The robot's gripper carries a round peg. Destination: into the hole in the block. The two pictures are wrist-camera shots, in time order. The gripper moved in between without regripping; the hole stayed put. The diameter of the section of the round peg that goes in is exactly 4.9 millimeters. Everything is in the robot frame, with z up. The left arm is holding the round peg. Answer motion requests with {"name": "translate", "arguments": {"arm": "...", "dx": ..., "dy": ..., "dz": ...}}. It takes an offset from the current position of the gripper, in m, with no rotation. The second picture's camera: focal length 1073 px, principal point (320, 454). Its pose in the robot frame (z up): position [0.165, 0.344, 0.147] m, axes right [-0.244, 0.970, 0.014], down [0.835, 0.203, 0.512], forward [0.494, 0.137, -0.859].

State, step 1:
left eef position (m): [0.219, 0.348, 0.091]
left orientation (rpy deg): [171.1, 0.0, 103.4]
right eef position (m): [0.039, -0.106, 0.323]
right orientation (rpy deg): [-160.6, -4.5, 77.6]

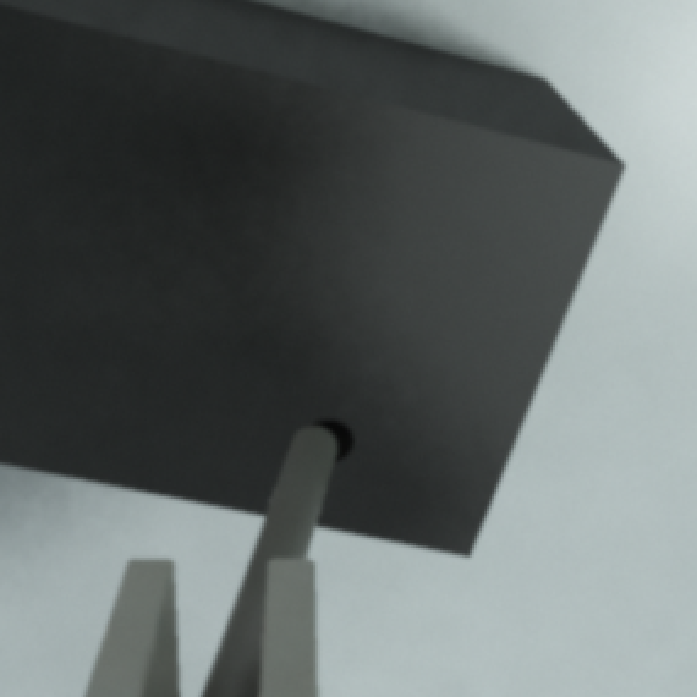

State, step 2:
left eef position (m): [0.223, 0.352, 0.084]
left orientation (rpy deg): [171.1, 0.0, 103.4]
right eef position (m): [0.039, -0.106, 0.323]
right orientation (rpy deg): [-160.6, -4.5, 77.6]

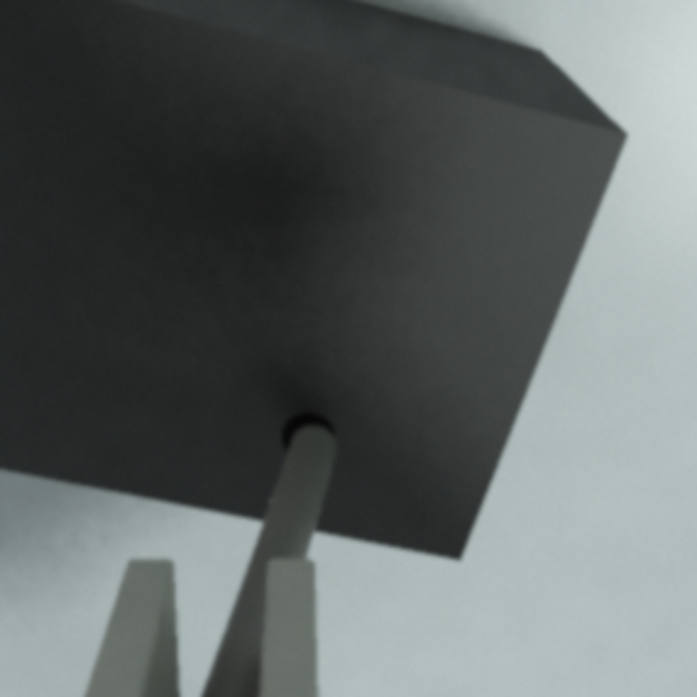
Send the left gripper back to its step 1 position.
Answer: {"name": "translate", "arguments": {"arm": "left", "dx": -0.004, "dy": -0.004, "dz": 0.007}}

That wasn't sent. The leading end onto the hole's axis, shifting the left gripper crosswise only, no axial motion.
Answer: {"name": "translate", "arguments": {"arm": "left", "dx": 0.000, "dy": -0.001, "dz": 0.000}}

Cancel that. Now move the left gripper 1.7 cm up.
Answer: {"name": "translate", "arguments": {"arm": "left", "dx": 0.000, "dy": 0.000, "dz": 0.017}}
